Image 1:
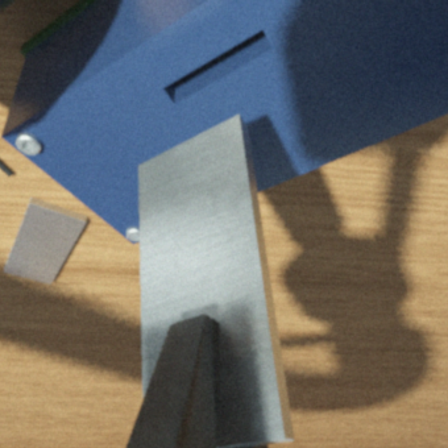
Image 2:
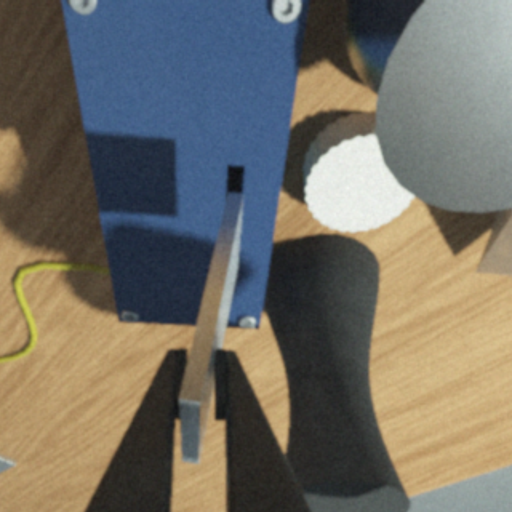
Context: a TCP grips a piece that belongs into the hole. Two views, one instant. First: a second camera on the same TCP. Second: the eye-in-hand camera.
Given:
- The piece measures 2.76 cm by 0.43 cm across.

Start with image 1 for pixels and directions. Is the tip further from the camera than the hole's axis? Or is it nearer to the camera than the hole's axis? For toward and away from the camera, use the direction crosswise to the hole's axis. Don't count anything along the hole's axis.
Further

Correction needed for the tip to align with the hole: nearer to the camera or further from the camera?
Nearer

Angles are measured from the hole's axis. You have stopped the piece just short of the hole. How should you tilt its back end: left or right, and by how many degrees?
Left, 3°

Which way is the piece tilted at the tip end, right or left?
Left

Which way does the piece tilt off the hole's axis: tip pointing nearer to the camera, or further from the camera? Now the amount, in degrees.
Nearer, 6°

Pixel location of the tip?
(190, 146)

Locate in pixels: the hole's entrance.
(215, 69)

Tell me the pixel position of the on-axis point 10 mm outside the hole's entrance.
(216, 94)

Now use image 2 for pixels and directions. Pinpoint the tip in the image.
(233, 233)

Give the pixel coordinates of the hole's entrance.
(233, 204)

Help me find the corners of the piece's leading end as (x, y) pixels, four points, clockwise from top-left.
(228, 191), (243, 193), (237, 269), (223, 267)

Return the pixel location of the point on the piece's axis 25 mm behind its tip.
(220, 294)

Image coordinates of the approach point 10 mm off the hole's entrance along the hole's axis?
(232, 224)

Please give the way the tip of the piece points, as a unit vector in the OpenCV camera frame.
[0.17, -0.80, 0.57]

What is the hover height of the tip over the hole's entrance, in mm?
23.3 mm

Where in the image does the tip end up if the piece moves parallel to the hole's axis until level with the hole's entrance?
(234, 184)

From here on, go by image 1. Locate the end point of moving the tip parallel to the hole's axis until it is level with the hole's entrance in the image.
(190, 84)

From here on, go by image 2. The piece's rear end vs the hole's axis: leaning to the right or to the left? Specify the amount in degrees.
Left, 7°

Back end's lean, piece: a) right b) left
b
